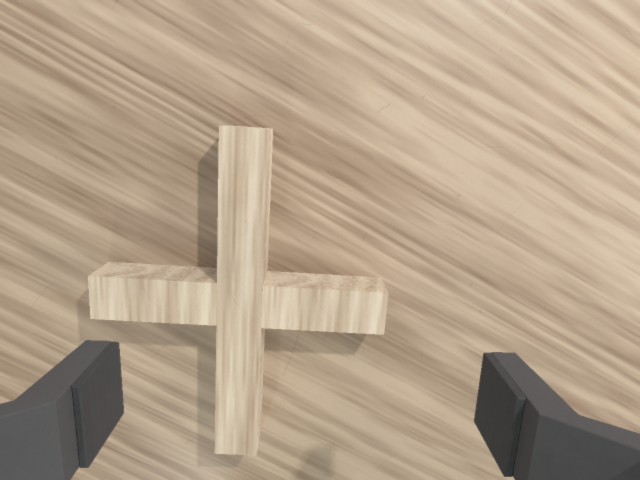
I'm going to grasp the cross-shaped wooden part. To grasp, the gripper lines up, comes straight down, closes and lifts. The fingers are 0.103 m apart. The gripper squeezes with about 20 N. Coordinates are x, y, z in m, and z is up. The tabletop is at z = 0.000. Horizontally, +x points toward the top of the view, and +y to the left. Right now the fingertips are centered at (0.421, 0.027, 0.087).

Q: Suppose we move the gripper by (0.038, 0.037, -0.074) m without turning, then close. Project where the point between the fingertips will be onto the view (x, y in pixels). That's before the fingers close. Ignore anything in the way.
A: (217, 208)

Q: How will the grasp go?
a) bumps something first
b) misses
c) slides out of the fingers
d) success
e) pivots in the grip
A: d
